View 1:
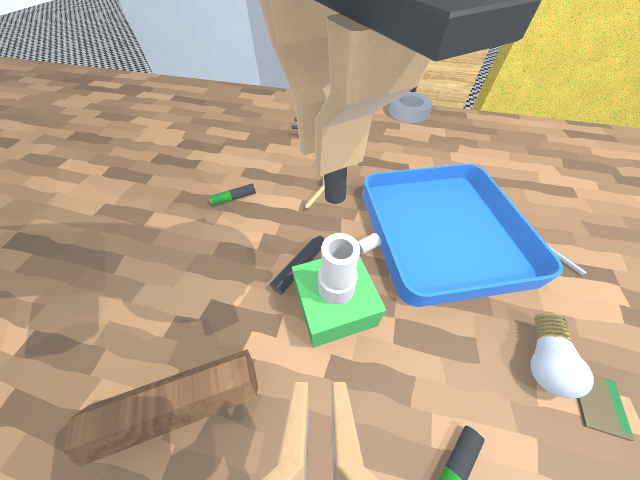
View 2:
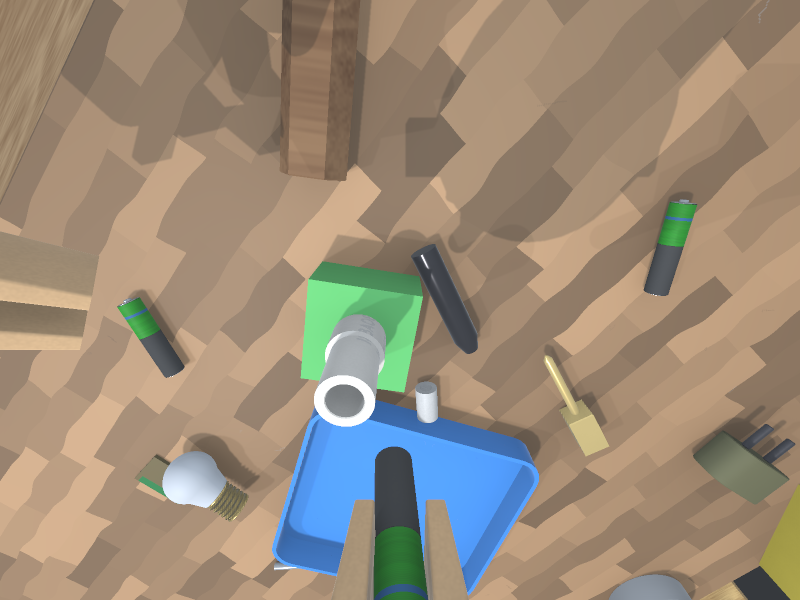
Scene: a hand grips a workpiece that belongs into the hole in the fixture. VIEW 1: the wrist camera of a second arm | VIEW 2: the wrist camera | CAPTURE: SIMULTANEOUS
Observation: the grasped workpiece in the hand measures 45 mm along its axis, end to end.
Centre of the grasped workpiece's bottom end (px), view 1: (335, 197)
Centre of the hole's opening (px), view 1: (340, 248)
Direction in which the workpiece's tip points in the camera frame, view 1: [0.05, 0.63, 0.78]
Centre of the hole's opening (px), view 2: (344, 401)
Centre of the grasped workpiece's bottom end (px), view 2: (393, 460)
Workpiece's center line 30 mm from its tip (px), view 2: (399, 568)
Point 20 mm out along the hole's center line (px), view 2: (334, 445)
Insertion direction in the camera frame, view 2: [0.00, -0.35, 0.94]
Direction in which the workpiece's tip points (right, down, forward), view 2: [-0.06, -0.33, 0.94]
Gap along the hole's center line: 20.6 mm
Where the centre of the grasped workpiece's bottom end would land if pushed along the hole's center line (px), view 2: (394, 413)
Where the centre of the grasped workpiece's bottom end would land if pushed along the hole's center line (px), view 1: (333, 223)
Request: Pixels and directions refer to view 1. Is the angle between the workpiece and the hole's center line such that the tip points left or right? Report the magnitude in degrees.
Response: Right, 3°
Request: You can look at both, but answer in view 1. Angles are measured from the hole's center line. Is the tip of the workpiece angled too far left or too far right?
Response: Too far right
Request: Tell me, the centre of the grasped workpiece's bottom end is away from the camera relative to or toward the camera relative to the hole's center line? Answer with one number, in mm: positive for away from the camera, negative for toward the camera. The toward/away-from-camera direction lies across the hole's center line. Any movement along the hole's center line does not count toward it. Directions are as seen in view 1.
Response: 16.5
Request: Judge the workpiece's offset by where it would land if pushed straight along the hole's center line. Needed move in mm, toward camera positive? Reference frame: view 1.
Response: 16.5 mm
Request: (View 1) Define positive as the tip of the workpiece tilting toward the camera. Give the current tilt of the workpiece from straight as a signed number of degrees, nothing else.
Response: 2
